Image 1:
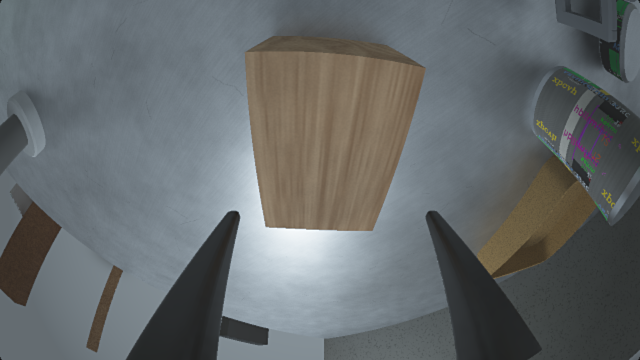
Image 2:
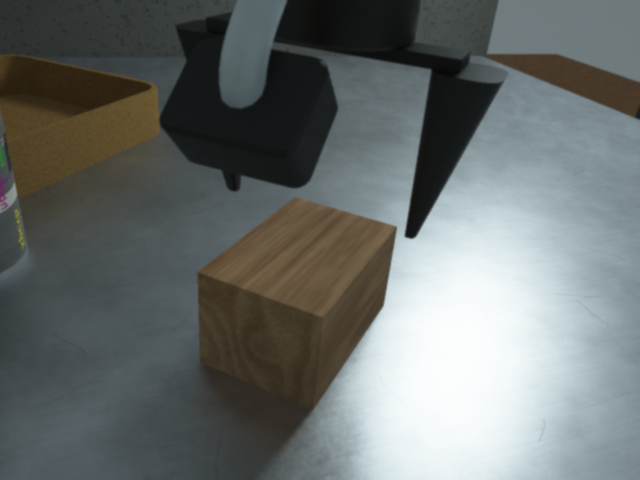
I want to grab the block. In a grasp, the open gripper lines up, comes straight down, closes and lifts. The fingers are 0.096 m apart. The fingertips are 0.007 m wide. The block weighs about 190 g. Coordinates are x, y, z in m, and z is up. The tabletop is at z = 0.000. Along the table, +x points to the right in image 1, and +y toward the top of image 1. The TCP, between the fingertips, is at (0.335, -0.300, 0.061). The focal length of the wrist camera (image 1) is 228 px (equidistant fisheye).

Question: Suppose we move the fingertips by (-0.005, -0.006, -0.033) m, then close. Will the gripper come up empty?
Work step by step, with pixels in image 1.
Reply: Open fingertips: (247, 180) and (400, 181)
Their height above the table: 0.028 m
Way in: clear.
The fingers overlap it by 0.025 m from their tips.
Width at the pads: 0.062 m
Once gripped, the pads press on it head-on.
Weight: about 190 g
Center of mass: (325, 134), 0.032 m horizontally from the middle of where it's gripped
The pads can hold that.
Answer: No.

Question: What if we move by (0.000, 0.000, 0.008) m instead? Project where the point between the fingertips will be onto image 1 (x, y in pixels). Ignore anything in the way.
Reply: (337, 230)

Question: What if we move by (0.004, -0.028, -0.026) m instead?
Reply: (338, 212)

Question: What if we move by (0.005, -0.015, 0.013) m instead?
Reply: (346, 255)

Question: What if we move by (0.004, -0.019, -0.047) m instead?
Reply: (336, 181)
